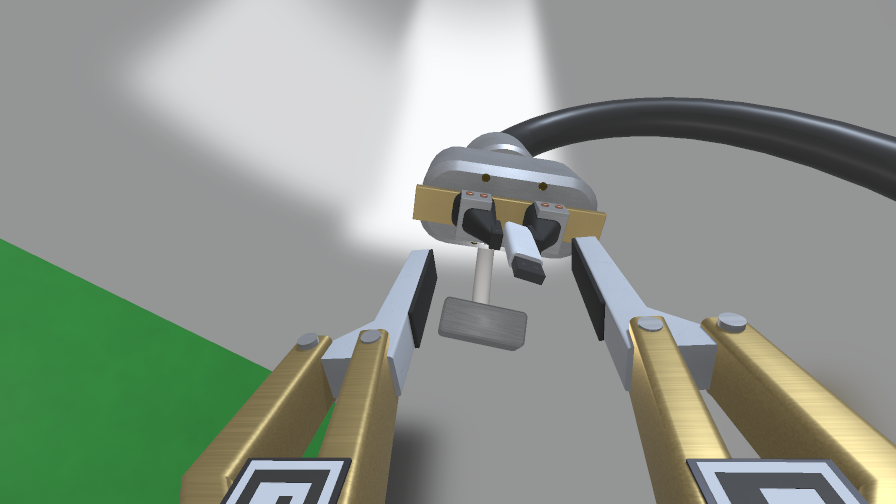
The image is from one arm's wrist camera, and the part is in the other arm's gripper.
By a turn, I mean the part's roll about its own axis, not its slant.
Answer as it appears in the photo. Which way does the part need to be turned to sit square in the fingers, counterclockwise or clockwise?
Counterclockwise

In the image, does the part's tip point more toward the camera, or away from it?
Toward
